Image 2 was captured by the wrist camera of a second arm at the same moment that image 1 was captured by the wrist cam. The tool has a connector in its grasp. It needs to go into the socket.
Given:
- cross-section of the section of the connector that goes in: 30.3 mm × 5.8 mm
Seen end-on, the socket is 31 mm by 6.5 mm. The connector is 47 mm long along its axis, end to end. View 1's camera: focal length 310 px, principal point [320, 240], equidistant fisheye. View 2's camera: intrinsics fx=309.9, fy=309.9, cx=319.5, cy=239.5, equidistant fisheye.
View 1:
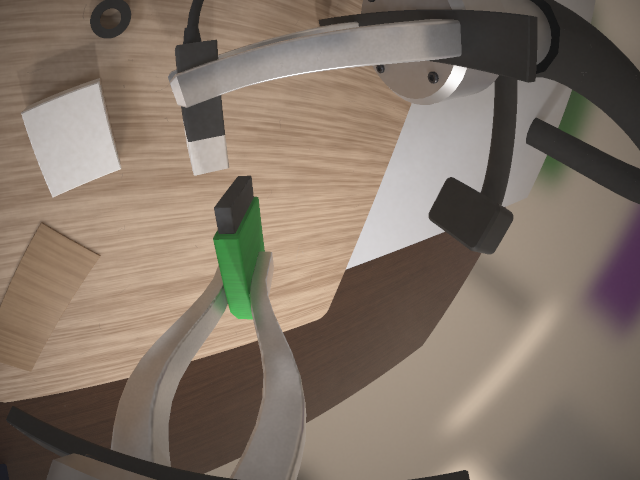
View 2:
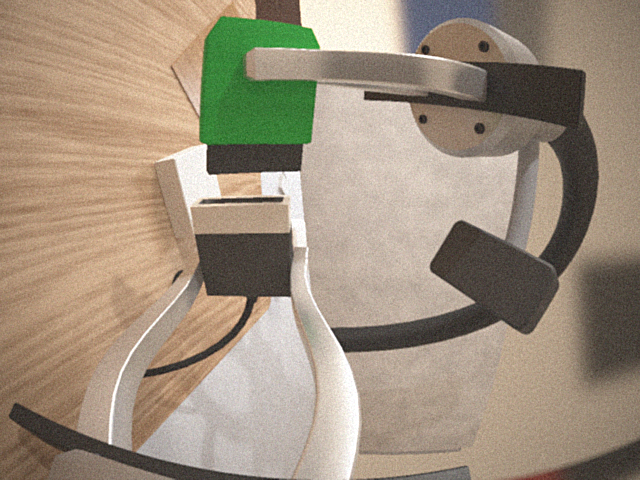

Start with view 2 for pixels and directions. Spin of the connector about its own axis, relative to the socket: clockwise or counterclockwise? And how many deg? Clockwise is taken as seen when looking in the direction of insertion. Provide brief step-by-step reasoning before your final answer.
Across its tip, its midline runs from [207, 173] to [298, 169]
Matched to the socket, that would run from [209, 168] to [302, 174]
So it's rolled about 26° counterclockwise
Answer: counterclockwise, 26 deg

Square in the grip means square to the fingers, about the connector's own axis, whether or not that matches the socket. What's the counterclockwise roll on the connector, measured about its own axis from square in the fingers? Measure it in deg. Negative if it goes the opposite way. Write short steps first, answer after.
Across its tip, its midline runs from [207, 173] to [298, 169]
Square in the fingers, that would run from [207, 173] to [298, 169]
So it's rolled about 0°
Answer: 0

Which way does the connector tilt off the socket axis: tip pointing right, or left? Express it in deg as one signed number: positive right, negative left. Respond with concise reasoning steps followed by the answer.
Tip at [254, 171]
30 mm back along its center line: [260, 75]
If it were straight, that would be at [250, 75]
The difference has a component of 9.9 px right
At about 3.33 px/mm, that's 9.9 / 3.33 = 3.0 mm
Its tail end leans asin(3.0 / 30) = 6° that way, so its tip points left
Answer: -6

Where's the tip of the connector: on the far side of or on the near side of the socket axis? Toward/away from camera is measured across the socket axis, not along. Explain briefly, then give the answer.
View 2: tip at [254, 171], socket at [240, 200]
View 1: tip at [234, 189], socket at [205, 154]
Let g be the gap along the axis, d the offset away from view 2's camera, and s the offset to the right in view 2
s ≈ 5.5 mm
In view 2 it looks 8.8 mm out along the axis: 0.95 g + 0.3 d - 0.01 s = 8.8
In view 1 it looks 8.1 mm across the axis (right is positive): -0.99 d - 0.16 s = 8.1
Solving: g = 12.2 mm, d = -9.1 mm
Answer: near side

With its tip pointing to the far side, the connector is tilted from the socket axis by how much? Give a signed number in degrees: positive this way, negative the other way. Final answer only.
0

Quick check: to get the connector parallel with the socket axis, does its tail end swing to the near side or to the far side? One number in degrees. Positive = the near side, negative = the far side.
0
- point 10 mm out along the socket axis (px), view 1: [209, 180]
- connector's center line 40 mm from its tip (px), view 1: [249, 282]
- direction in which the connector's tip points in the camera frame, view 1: [-0.02, -0.87, -0.50]
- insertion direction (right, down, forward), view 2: [0.00, 0.90, 0.43]
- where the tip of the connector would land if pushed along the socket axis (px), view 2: [257, 207]
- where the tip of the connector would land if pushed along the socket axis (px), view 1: [230, 156]
